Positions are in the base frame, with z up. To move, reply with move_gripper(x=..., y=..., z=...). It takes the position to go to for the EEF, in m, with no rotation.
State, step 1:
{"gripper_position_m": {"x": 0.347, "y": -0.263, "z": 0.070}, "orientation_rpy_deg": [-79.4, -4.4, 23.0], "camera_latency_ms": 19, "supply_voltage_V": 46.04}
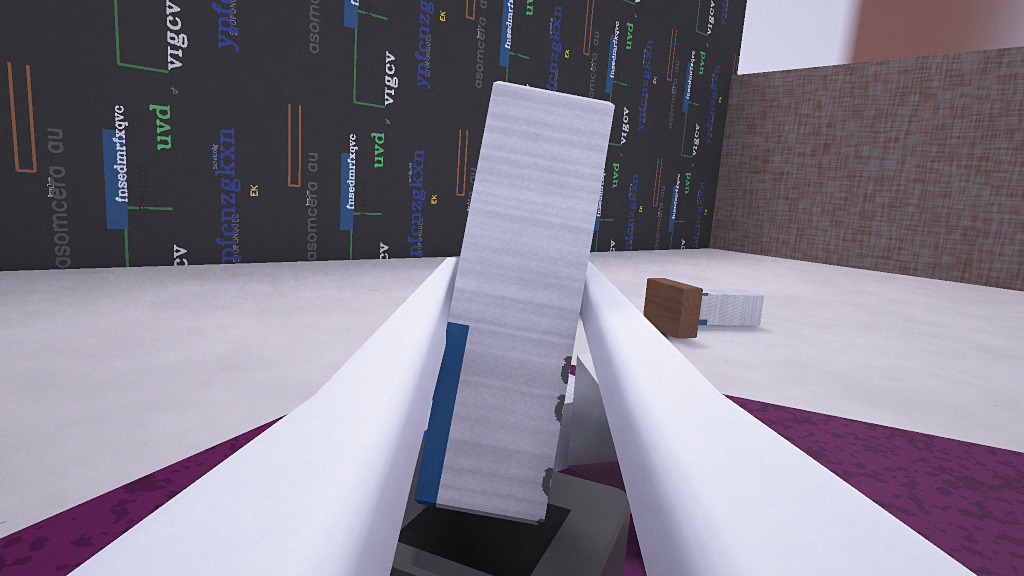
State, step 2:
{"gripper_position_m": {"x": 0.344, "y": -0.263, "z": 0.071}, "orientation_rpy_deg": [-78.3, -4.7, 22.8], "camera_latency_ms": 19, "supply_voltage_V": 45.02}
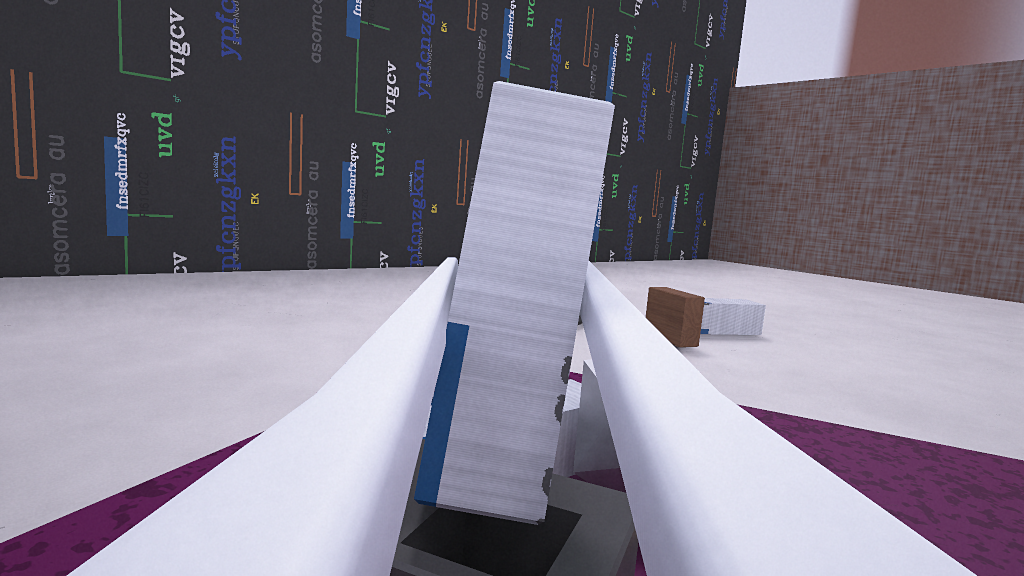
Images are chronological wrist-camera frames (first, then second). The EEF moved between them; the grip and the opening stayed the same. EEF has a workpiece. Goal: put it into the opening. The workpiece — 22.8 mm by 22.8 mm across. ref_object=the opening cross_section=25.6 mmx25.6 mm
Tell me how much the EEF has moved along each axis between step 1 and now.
{"x": -0.003, "y": 0.000, "z": 0.001}
